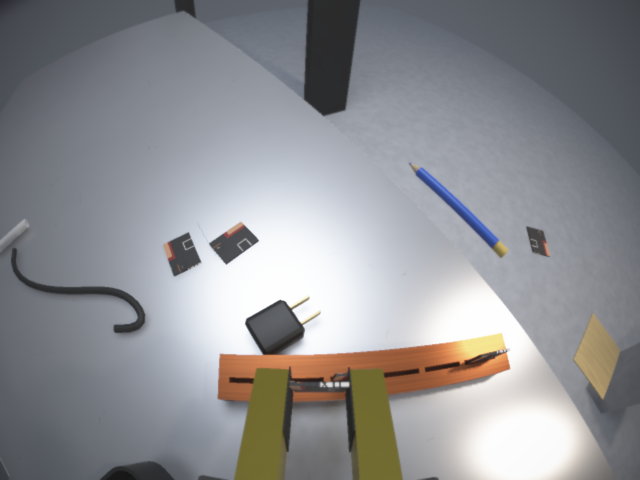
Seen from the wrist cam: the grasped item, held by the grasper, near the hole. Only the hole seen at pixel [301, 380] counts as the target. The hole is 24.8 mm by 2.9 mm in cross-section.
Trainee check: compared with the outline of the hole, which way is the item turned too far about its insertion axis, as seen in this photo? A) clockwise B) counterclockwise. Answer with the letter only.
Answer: A
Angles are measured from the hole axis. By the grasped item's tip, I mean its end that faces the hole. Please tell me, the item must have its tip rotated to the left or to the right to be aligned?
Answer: To the left.
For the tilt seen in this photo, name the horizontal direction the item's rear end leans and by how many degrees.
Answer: Left, 4°
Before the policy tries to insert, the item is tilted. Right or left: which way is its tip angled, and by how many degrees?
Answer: Right, 4 degrees
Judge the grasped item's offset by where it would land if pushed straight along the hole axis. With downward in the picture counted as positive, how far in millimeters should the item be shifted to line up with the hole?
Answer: -7.3 mm
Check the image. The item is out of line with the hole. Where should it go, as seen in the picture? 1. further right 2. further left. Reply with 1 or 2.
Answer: 2
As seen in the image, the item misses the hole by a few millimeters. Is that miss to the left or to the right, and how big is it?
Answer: To the right, 8.7 mm
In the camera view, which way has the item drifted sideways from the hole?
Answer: To the right
